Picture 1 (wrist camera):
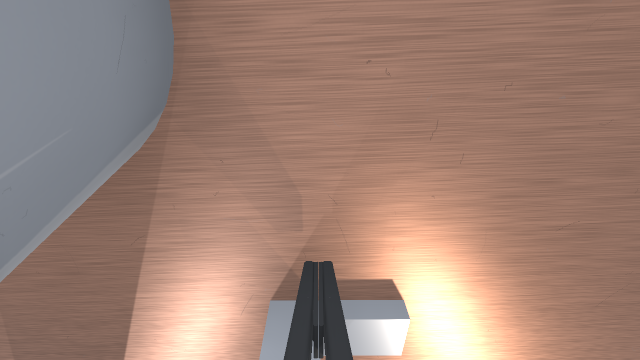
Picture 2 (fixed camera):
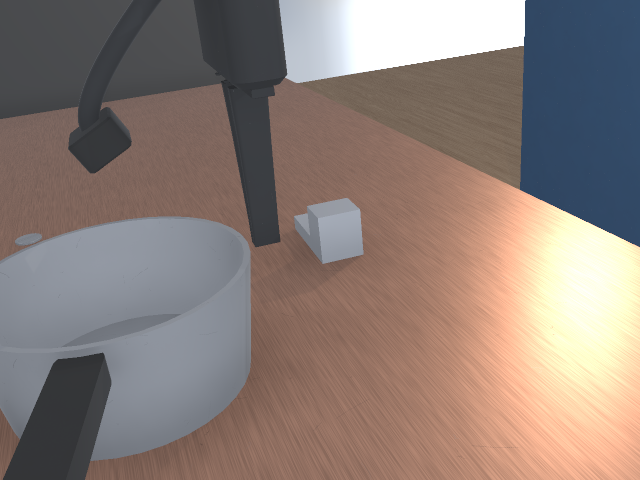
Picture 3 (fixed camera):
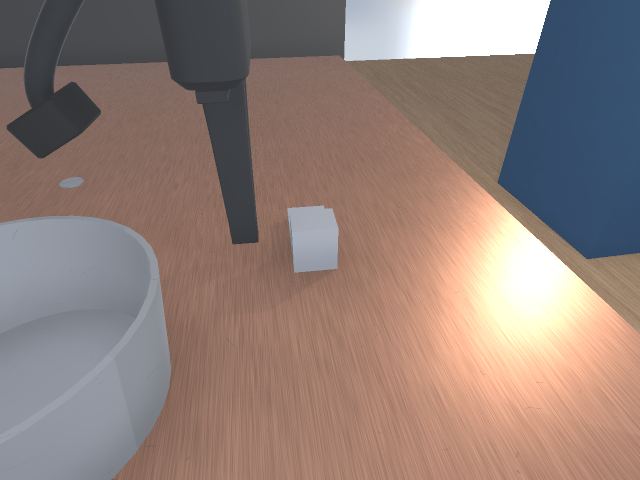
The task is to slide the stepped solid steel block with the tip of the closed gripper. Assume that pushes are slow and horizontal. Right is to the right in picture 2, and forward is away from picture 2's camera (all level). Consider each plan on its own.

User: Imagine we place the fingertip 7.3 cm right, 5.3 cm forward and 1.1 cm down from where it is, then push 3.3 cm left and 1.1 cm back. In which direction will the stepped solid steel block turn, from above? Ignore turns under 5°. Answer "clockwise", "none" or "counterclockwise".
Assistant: counterclockwise

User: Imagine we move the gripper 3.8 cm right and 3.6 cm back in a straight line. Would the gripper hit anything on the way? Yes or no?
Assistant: No

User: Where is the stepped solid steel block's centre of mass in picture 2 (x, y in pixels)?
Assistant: (330, 229)

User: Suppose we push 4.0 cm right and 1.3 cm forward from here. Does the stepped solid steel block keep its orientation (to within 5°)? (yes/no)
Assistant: yes

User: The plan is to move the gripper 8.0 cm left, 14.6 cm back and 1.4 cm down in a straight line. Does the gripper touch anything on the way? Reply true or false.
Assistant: true

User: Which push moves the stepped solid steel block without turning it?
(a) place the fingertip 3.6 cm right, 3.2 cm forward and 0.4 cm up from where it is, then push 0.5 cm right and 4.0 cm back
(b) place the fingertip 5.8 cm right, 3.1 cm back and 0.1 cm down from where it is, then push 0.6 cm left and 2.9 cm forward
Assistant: (b)

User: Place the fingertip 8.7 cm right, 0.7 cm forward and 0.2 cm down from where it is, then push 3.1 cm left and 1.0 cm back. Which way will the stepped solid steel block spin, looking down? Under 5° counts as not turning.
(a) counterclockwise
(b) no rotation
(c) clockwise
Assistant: c

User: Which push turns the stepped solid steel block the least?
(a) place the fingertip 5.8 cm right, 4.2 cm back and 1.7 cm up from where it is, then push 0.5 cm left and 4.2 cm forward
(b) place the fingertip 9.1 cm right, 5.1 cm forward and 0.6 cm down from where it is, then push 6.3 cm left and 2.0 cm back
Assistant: (a)

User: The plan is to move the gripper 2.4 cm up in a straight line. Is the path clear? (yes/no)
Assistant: yes

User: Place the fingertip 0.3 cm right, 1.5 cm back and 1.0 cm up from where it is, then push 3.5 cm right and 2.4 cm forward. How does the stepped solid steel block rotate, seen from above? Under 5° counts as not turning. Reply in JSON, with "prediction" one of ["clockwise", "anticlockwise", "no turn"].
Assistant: {"prediction": "no turn"}

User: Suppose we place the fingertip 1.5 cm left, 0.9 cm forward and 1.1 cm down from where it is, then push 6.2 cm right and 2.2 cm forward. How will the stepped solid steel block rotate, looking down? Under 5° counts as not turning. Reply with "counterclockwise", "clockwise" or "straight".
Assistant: clockwise

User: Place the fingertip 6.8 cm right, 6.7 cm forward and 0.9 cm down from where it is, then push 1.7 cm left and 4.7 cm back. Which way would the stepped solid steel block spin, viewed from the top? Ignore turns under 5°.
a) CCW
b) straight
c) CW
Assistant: a

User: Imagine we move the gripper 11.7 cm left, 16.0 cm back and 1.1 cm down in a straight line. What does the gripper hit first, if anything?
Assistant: The pan

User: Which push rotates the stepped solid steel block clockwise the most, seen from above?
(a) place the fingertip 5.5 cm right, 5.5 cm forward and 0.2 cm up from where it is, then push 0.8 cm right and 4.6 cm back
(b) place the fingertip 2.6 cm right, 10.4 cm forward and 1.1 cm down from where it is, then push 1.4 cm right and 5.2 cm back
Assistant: (a)
